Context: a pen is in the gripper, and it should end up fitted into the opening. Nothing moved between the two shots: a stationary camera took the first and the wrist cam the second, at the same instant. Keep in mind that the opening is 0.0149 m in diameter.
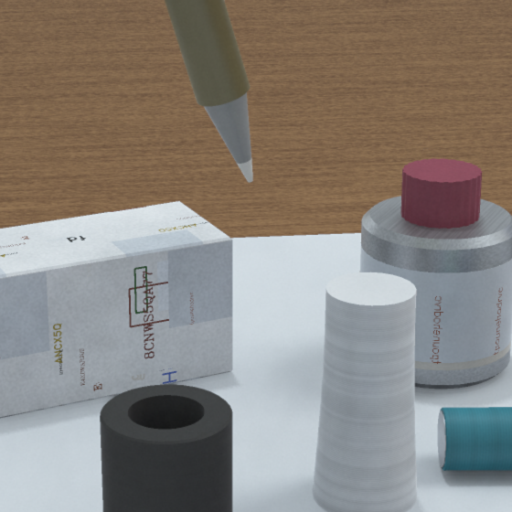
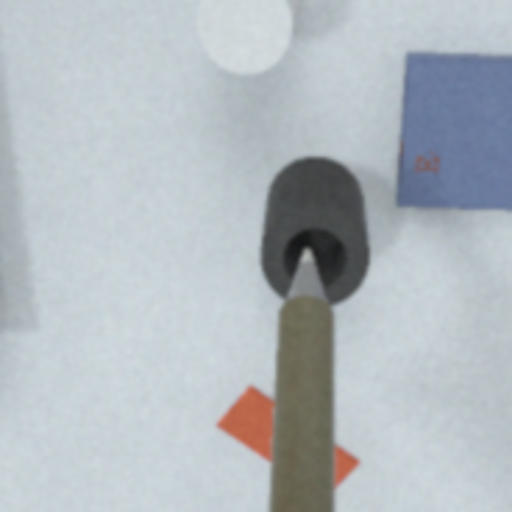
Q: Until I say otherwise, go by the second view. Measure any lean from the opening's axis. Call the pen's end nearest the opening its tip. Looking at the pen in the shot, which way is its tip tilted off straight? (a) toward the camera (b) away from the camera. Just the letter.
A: a
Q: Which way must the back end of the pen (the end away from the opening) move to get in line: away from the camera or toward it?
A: Toward it
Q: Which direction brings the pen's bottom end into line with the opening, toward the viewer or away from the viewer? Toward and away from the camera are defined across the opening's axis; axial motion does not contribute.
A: away
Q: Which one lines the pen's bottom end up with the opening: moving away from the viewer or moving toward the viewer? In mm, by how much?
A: away, 18.6 mm
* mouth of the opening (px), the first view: x=166, y=411
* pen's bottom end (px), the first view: x=250, y=181
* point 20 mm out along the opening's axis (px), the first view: x=164, y=316
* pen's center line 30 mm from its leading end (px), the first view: x=205, y=35
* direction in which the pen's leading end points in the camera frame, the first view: [0.28, 0.85, 0.45]
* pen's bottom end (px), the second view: x=307, y=251
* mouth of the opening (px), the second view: x=315, y=258
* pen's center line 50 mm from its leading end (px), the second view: x=303, y=451
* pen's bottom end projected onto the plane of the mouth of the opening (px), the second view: x=309, y=179
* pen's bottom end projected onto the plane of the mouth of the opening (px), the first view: x=249, y=391
